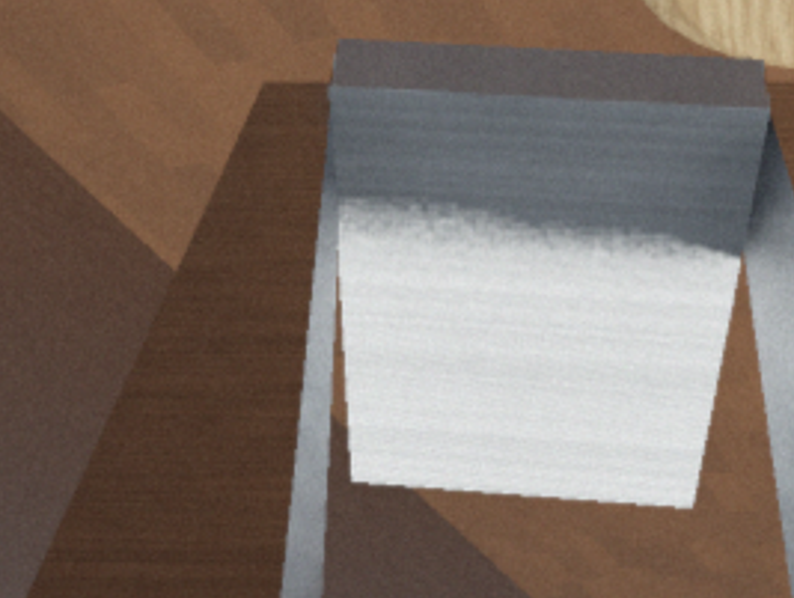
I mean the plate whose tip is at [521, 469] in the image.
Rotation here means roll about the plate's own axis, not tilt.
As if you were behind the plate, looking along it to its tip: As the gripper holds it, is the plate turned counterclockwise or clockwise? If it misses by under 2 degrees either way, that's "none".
Clockwise
